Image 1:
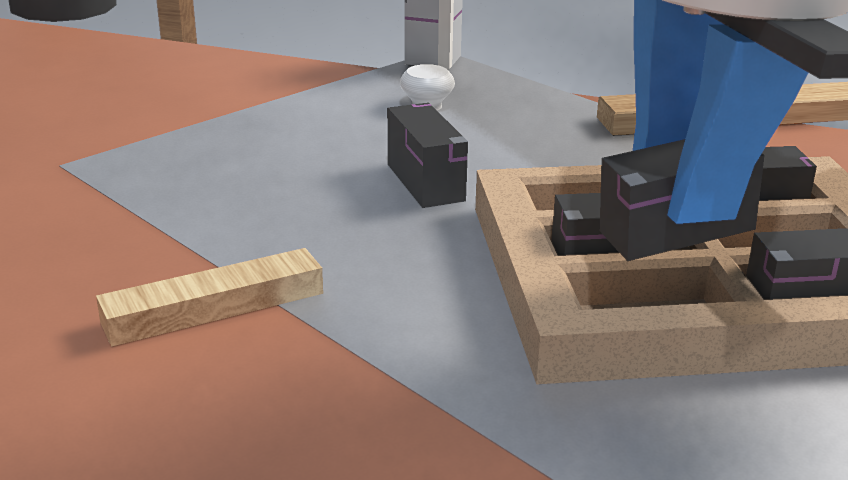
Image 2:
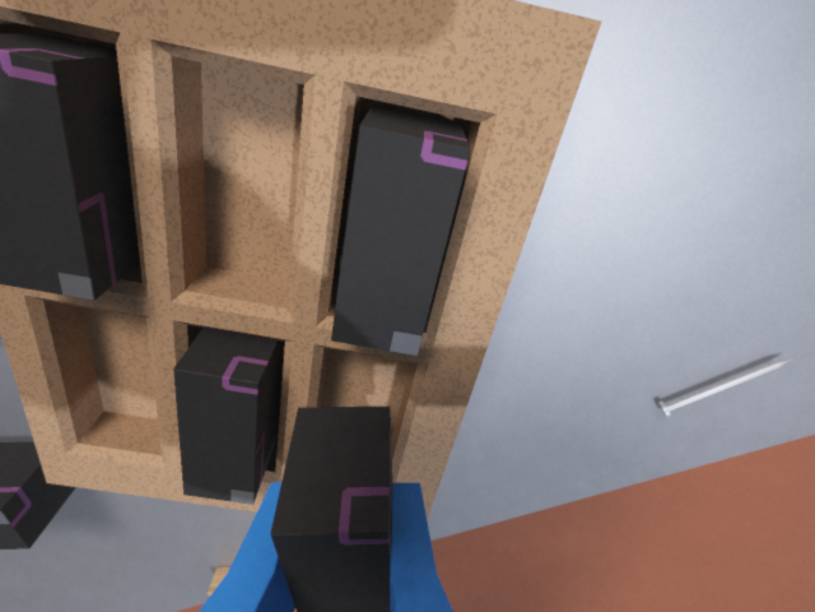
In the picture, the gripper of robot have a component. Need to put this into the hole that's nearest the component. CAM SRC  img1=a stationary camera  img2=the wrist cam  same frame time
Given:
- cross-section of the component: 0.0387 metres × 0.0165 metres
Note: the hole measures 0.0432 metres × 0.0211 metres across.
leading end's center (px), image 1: (677, 230)
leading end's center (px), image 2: (352, 470)

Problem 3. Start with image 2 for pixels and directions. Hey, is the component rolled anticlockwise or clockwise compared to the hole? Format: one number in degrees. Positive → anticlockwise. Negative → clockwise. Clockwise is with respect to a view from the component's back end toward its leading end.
11

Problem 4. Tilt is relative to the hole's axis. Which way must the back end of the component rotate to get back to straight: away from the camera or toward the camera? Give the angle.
Toward the camera, 5°
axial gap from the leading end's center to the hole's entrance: 16 mm
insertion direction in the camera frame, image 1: [-0.01, 0.88, 0.48]
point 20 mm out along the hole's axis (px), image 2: (345, 504)

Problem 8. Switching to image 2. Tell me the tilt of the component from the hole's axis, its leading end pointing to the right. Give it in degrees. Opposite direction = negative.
-3

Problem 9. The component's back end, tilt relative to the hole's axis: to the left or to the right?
right
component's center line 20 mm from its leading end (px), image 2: (343, 573)
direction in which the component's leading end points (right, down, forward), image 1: [0.07, 0.84, 0.54]
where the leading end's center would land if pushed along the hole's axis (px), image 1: (669, 281)

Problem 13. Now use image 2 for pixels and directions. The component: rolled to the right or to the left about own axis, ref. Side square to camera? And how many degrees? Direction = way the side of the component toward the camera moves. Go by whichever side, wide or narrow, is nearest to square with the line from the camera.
left, 7 deg
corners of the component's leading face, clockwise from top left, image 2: (298, 406), (390, 405), (394, 519), (321, 521)
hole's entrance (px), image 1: (649, 281)

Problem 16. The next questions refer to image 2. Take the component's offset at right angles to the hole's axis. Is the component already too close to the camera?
Yes

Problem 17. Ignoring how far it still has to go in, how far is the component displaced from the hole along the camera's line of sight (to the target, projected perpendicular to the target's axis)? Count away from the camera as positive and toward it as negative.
-6 mm
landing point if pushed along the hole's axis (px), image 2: (360, 414)
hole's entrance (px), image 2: (356, 431)
